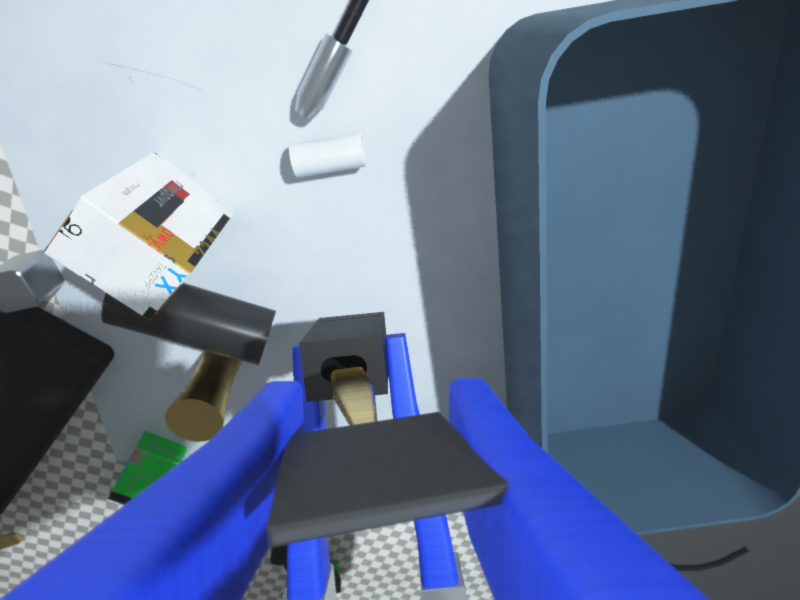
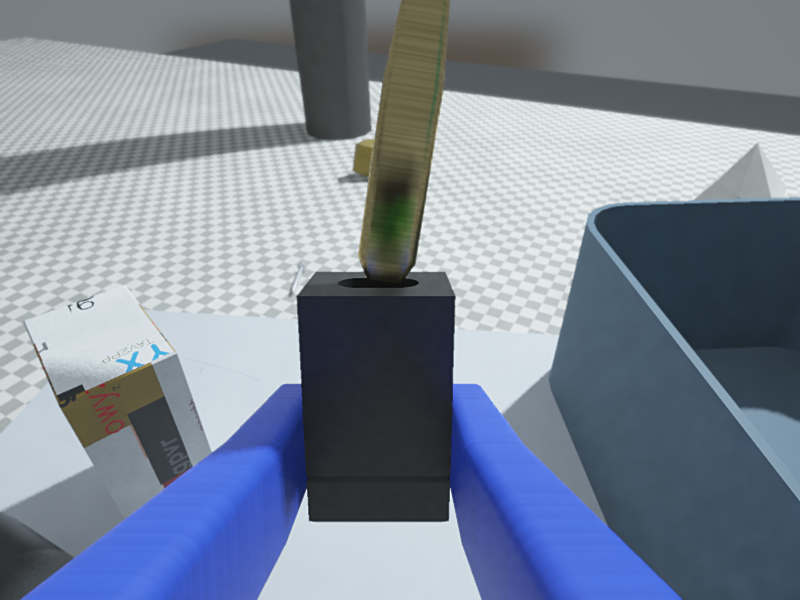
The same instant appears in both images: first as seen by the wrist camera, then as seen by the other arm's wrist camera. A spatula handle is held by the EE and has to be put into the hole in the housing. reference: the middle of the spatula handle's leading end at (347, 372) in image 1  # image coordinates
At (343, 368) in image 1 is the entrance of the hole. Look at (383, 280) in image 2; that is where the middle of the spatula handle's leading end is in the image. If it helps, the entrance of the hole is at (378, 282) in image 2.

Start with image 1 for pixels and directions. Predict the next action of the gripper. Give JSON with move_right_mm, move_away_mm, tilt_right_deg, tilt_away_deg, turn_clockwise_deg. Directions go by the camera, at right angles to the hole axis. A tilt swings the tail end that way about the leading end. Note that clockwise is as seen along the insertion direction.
{"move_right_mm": -1.5, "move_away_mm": -0.8, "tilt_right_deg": -5, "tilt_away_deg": 10, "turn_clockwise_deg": 0}
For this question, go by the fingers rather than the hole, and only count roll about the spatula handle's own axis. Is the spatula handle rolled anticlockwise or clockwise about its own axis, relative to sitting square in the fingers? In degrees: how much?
6° anticlockwise
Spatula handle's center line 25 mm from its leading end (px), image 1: (351, 386)
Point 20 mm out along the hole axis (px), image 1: (337, 387)
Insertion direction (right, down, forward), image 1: [-0.01, -0.15, 0.99]
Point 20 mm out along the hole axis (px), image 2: (377, 177)
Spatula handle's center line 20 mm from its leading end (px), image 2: (399, 175)
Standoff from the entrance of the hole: 0.7 mm
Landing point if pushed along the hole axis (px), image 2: (383, 284)
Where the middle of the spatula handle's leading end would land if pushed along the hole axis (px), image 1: (347, 372)
